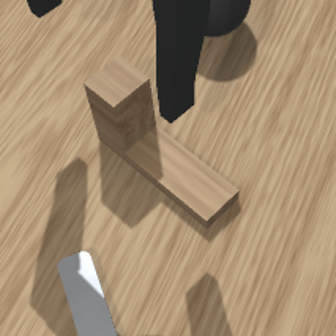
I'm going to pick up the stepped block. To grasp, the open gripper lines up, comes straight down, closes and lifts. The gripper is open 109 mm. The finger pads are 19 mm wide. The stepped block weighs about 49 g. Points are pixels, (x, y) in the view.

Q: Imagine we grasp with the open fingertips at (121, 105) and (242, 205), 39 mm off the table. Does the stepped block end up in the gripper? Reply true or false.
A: false
